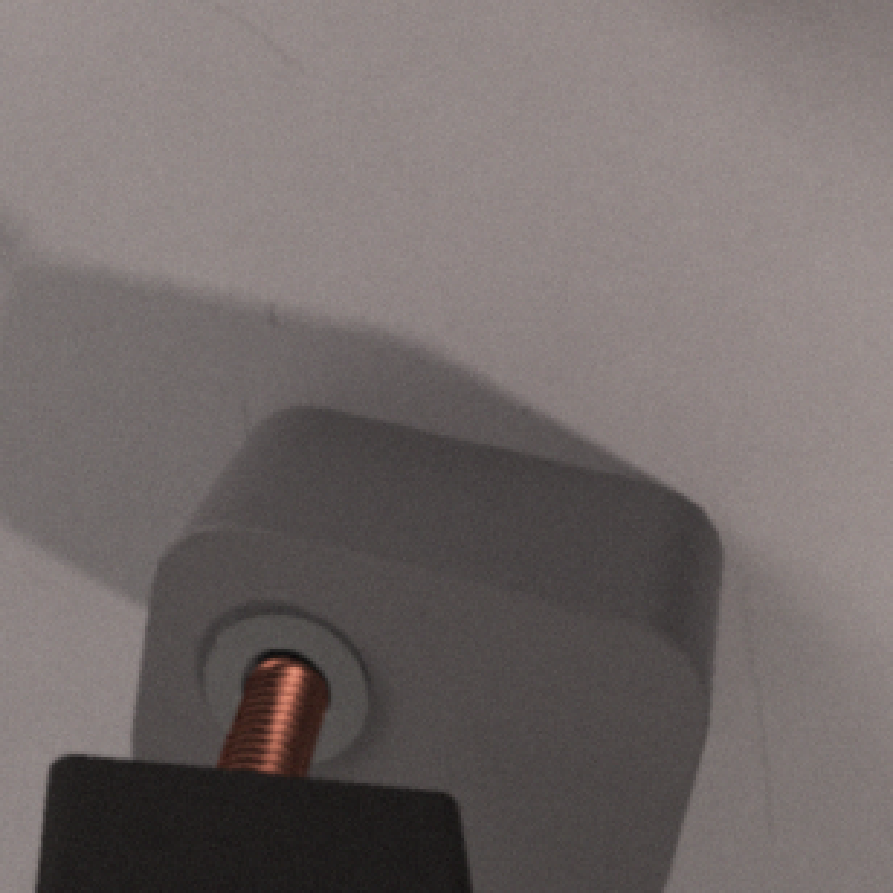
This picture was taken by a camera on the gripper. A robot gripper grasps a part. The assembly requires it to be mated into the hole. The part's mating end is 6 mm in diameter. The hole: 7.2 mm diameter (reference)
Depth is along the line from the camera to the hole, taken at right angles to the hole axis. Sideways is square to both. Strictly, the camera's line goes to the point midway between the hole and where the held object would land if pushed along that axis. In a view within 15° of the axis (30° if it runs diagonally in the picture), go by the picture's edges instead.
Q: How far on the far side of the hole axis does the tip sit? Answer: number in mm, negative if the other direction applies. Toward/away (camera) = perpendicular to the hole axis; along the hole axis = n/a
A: -8.5
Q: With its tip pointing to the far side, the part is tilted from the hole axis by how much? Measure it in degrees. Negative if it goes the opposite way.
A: -6
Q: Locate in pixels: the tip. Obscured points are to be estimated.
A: [287, 692]
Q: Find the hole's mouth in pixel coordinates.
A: [285, 690]
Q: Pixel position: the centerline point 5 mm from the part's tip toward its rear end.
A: [273, 736]
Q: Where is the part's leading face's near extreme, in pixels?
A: [303, 662]
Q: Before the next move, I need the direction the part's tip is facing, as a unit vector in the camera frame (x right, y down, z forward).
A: [0.23, -0.46, 0.86]
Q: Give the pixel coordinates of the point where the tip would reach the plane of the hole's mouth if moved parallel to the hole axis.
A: [330, 607]
